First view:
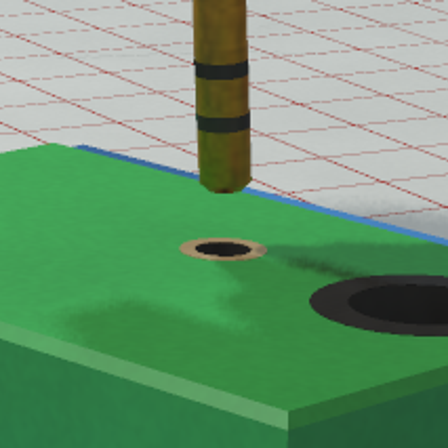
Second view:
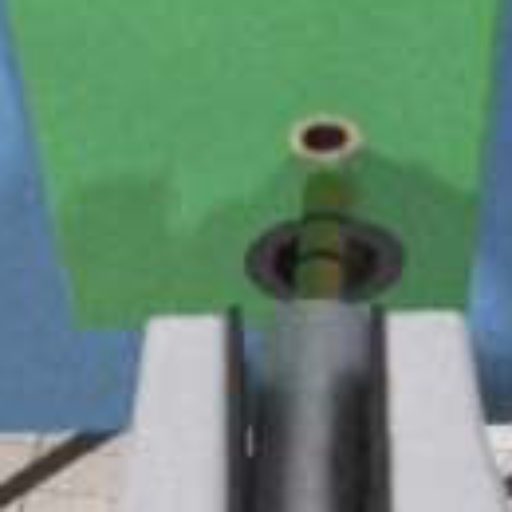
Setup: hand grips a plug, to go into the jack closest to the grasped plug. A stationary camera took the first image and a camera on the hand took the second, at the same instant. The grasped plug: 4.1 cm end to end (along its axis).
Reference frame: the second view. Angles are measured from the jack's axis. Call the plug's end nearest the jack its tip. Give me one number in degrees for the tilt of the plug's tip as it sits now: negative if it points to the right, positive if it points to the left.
-4°
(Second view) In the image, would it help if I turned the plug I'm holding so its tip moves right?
No
